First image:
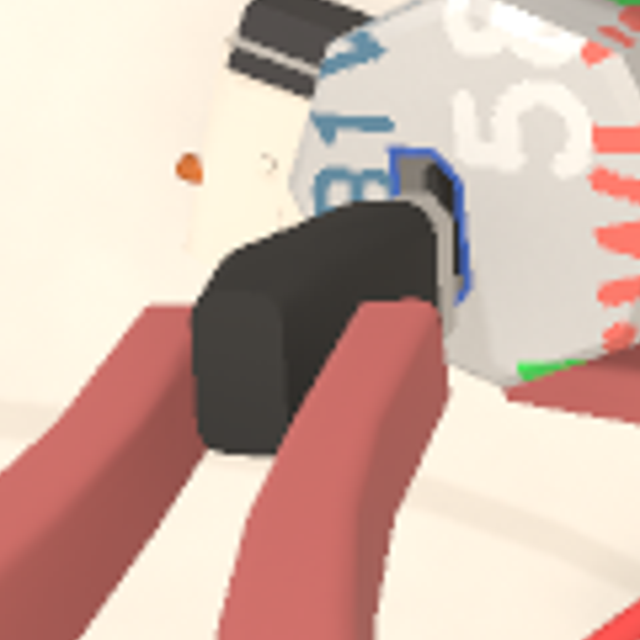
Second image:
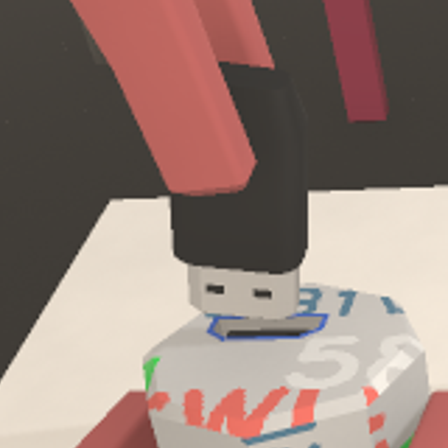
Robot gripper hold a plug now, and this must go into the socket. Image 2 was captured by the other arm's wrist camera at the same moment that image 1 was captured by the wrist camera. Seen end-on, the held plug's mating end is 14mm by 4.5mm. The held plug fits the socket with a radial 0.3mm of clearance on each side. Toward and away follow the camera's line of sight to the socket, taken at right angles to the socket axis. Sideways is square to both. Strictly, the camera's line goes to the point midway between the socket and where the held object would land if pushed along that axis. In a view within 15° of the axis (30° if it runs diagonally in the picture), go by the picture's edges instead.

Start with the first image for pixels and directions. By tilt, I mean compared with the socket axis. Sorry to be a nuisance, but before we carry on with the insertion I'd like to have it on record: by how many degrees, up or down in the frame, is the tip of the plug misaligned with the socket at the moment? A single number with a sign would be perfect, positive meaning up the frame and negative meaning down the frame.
-6°
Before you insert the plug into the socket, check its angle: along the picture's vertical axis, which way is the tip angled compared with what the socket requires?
Down
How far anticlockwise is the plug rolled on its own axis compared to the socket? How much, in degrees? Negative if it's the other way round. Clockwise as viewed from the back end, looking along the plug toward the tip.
2
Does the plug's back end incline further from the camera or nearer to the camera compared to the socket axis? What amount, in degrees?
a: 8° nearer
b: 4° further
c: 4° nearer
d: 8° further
a
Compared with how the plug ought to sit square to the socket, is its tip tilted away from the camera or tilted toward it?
Away from the camera
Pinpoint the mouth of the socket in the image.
(431,232)
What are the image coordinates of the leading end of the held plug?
(431,271)
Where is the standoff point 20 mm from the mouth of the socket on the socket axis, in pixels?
(325,320)
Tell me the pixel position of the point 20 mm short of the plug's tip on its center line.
(329,325)
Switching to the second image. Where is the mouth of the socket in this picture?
(266,327)
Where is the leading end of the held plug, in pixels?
(243,308)
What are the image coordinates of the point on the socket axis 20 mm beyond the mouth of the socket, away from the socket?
(239,199)
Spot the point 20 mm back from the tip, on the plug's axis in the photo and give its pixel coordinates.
(239,180)
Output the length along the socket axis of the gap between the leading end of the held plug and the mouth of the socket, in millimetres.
4 mm
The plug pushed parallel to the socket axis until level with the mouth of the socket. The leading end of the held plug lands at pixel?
(249,333)
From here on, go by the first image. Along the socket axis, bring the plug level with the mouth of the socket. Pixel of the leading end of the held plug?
(450,254)
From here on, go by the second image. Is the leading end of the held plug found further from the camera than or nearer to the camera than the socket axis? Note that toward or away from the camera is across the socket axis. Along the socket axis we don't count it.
nearer
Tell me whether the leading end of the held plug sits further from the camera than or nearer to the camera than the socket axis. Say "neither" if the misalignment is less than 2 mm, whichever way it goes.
neither
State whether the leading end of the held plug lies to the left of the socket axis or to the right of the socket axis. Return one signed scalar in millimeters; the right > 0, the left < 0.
-2
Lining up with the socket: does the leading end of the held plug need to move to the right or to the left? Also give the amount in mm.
right, 2 mm
